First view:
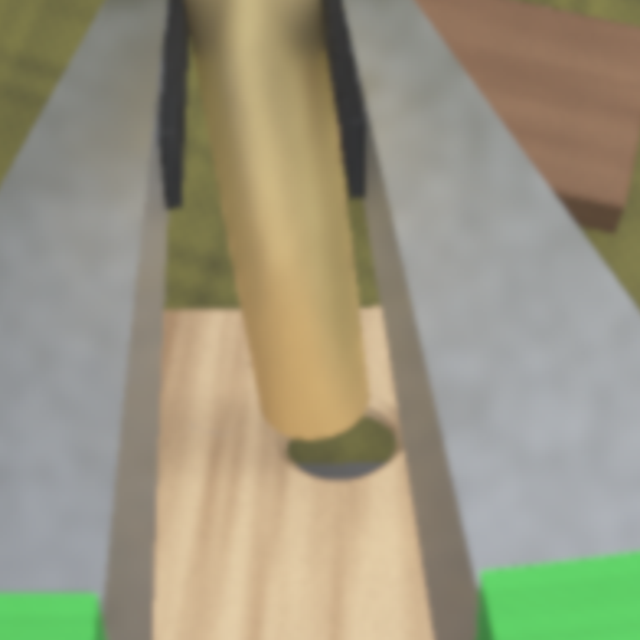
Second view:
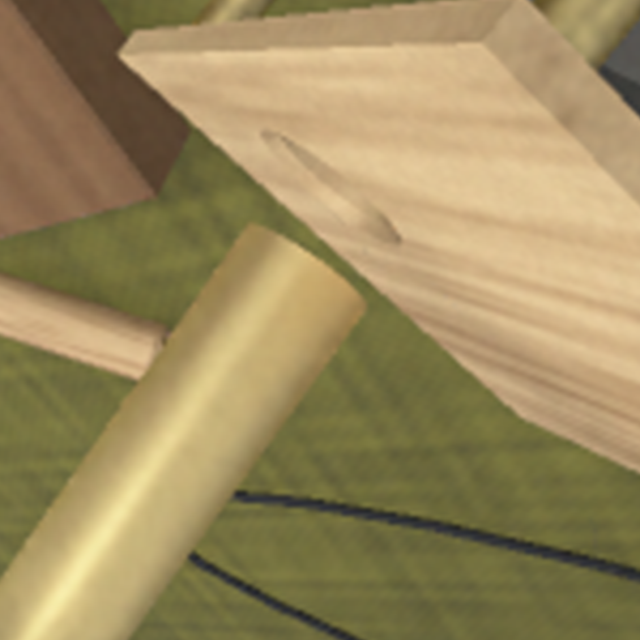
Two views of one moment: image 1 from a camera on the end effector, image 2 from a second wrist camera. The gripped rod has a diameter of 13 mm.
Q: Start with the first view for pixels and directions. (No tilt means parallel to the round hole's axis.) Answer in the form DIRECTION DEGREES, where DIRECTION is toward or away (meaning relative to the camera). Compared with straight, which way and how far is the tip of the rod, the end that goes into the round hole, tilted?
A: away 3
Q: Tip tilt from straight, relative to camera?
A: 3° away from the camera.
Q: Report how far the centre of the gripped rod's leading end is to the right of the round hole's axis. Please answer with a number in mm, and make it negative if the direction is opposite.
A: -2.8
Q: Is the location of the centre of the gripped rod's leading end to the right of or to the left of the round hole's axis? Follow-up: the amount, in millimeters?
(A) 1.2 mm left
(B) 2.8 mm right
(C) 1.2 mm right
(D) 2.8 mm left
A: D
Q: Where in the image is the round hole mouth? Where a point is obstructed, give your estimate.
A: [341, 434]
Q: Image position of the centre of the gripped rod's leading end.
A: [314, 398]
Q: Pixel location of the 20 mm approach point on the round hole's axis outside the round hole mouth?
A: [331, 306]
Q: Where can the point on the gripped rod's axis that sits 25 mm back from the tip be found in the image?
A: [289, 236]
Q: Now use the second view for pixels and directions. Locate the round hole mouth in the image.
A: [330, 188]
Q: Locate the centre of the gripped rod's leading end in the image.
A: [306, 267]
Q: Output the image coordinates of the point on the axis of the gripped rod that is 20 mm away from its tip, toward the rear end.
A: [175, 452]
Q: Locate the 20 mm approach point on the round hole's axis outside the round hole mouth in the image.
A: [185, 370]
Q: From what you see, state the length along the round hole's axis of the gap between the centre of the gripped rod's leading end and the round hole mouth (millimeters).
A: 6.3
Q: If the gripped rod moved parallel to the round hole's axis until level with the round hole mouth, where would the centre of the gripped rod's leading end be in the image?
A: [353, 208]
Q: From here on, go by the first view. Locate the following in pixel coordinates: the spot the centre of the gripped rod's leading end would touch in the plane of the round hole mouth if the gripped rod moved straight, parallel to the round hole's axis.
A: [318, 436]
